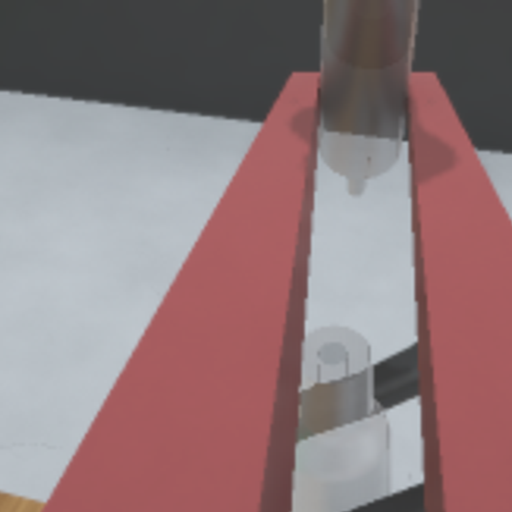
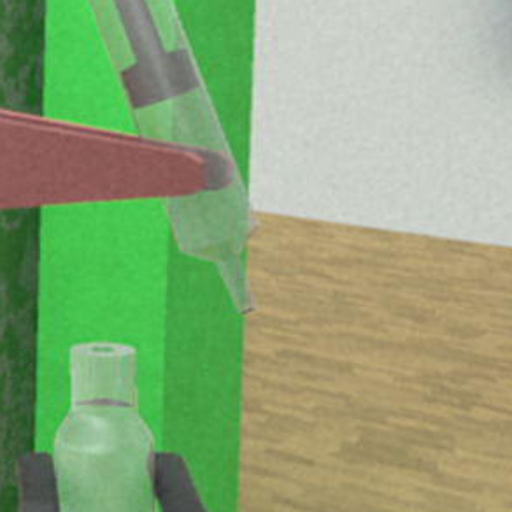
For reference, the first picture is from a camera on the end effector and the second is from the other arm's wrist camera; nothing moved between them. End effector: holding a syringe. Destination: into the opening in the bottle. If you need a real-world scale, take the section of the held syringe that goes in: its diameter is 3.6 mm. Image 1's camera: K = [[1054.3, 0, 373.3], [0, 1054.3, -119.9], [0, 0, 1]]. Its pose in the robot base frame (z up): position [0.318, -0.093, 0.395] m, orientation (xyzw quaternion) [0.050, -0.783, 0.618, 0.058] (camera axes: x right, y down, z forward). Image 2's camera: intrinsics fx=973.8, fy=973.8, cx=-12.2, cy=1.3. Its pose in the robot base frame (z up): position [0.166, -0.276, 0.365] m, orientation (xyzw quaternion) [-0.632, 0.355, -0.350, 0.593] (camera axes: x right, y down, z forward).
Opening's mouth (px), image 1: (333,353)
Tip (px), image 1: (355,188)
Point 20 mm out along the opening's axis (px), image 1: (330,230)
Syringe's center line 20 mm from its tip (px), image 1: (362,104)
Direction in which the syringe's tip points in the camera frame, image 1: [-0.06, 0.78, 0.63]
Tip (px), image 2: (247,311)
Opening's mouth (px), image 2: (102,349)
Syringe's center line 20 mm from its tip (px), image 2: (198,181)
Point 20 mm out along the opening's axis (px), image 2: (100,223)
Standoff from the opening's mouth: 8 mm
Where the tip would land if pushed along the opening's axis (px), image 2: (249,370)
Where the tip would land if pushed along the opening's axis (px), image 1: (356,233)

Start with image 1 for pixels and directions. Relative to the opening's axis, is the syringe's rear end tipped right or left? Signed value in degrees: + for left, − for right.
-3

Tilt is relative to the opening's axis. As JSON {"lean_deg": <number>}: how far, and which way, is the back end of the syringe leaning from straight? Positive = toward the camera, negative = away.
{"lean_deg": 19}

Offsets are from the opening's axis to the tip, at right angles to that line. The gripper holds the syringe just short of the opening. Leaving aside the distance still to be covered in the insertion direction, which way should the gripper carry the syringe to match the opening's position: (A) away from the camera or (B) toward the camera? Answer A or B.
B

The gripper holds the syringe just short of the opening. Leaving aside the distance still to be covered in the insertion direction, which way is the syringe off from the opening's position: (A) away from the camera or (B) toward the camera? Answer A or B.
A
